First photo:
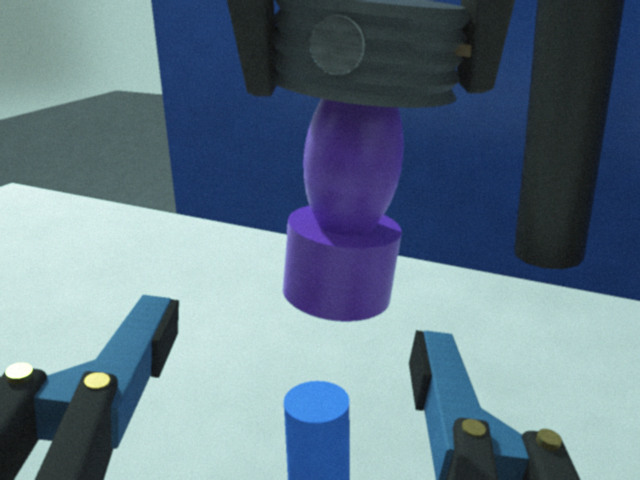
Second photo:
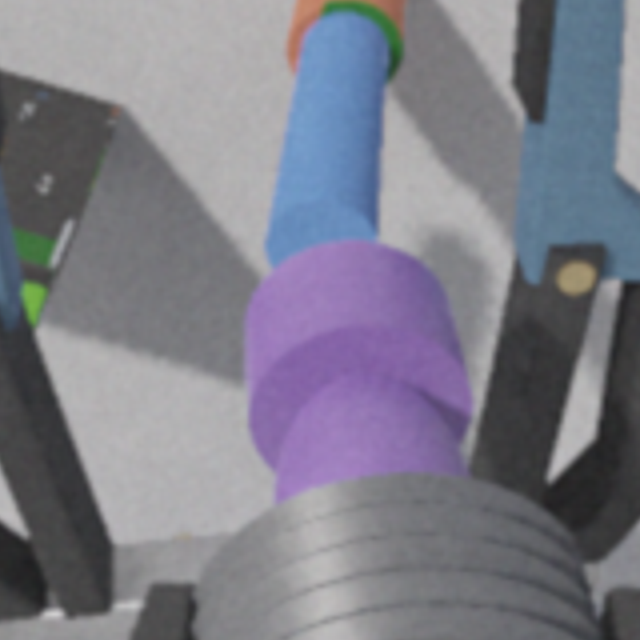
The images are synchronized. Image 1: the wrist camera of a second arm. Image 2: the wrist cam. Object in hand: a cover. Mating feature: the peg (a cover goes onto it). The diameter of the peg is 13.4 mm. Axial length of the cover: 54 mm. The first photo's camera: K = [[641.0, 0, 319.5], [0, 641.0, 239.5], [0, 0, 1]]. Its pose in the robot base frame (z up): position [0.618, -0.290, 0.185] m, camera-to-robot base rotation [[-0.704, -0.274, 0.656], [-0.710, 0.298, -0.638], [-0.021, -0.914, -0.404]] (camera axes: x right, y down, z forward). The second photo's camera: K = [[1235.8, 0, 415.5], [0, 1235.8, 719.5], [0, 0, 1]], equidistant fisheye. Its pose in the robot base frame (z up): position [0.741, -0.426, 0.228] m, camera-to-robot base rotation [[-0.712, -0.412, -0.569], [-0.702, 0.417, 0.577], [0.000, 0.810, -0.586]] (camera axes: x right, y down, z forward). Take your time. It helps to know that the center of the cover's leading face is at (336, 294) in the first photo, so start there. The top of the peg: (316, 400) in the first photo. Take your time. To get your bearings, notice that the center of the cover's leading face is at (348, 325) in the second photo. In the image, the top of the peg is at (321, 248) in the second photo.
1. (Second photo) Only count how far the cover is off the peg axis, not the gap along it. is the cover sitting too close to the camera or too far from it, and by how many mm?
too close to the camera, 4.9 mm
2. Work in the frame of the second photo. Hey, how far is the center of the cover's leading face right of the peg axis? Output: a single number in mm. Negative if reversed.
3.7
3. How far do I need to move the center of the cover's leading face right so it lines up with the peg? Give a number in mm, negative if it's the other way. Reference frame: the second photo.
-3.7
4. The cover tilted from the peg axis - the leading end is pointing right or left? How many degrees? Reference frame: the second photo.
left, 7°
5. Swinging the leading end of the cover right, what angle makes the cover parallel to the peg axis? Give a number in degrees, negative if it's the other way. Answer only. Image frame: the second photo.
7
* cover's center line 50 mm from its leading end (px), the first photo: (369, 24)
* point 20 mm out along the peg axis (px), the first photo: (314, 314)
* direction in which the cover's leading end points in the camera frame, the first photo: [-0.10, 0.91, 0.40]
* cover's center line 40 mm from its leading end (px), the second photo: (390, 620)
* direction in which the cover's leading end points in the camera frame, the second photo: [-0.12, -0.80, 0.59]
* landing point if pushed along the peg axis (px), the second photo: (356, 216)
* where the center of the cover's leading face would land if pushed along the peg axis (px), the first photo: (337, 387)
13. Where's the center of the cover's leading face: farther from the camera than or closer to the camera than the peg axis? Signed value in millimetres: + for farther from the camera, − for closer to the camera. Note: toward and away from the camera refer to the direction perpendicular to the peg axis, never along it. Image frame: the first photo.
4.3
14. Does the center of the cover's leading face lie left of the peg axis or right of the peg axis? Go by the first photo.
right
